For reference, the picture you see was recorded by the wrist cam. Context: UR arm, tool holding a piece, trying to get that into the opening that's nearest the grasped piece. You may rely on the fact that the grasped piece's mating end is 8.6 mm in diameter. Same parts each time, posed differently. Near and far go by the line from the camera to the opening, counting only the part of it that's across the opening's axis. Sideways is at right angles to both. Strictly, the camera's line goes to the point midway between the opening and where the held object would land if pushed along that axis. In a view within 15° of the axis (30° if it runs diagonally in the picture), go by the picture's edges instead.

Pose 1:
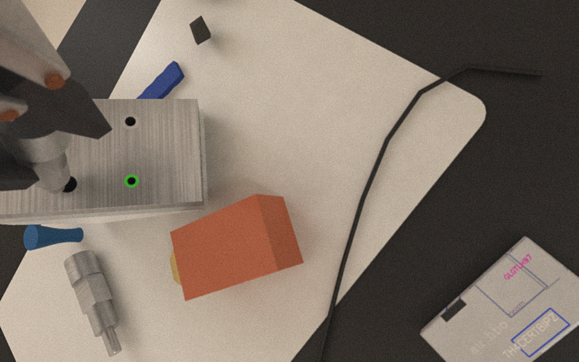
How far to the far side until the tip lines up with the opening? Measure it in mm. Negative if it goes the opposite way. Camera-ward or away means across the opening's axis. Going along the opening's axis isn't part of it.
-2.3

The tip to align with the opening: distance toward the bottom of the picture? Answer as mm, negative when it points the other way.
-3.3

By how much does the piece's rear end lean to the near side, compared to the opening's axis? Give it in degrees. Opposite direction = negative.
11

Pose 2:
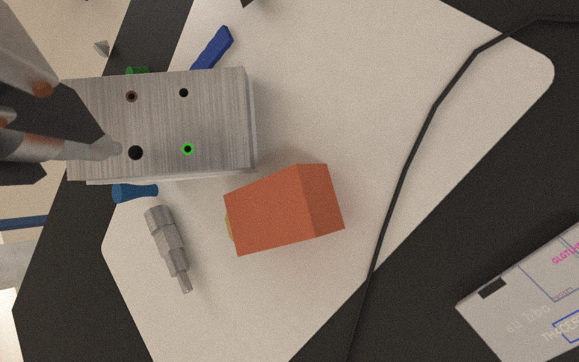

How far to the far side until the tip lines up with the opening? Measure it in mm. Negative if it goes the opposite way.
0.0

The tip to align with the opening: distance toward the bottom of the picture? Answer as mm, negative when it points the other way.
0.0

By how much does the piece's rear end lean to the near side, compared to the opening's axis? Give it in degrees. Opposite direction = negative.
0

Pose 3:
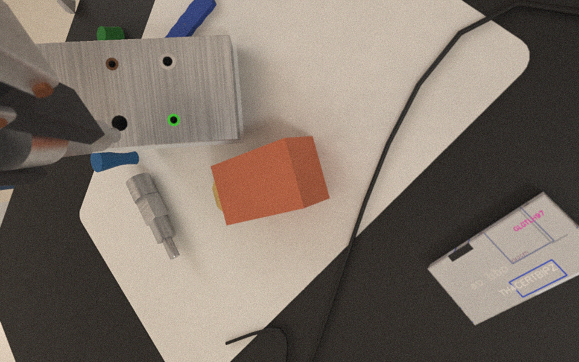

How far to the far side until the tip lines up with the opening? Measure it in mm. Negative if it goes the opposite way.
6.4

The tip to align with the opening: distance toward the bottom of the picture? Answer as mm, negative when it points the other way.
-7.4

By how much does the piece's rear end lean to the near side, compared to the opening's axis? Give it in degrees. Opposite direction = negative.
-3

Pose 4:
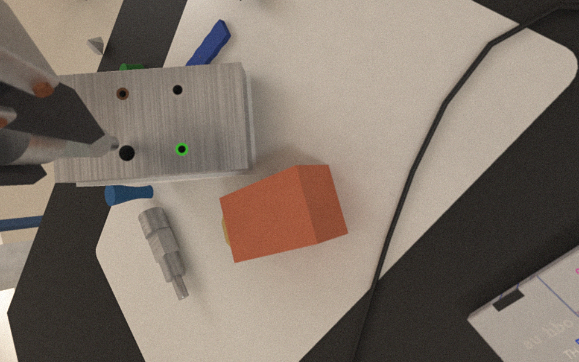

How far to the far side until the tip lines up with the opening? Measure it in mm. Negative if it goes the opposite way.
-2.6

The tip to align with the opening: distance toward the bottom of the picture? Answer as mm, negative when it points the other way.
3.9

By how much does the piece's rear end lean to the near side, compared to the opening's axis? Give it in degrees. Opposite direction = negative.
3
